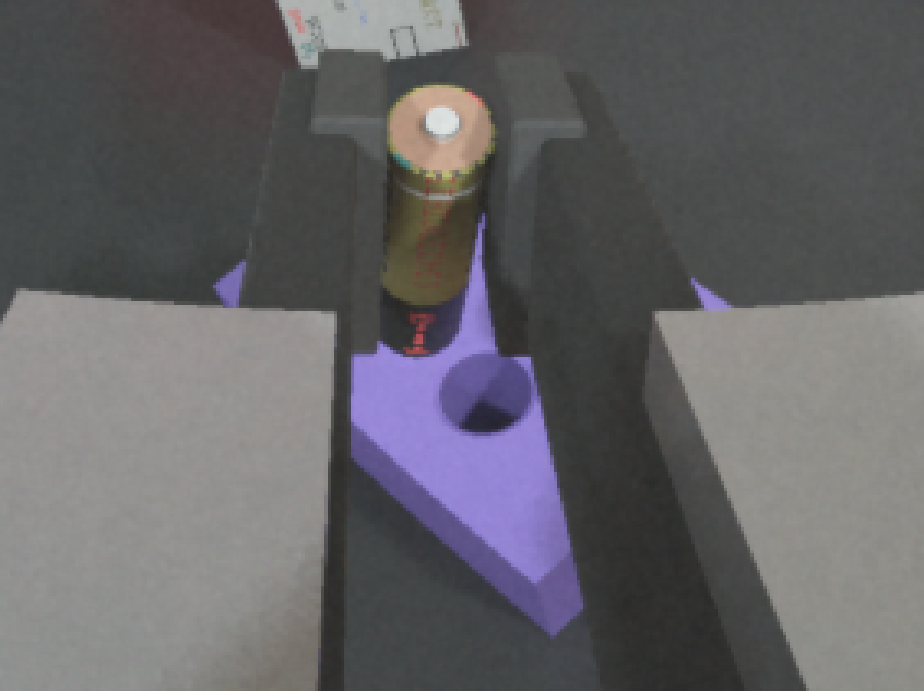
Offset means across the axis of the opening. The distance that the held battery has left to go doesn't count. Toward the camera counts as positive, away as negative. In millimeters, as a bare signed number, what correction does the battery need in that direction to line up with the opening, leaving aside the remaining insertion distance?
-3
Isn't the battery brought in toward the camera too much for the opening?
Yes
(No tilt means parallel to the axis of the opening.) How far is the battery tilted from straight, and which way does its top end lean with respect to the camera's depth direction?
4 degrees, top end toward the camera
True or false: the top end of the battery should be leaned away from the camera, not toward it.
True
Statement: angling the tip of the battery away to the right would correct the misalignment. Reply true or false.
true
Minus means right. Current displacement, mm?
5 mm
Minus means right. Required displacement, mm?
-5 mm
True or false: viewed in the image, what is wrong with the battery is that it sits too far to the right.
False
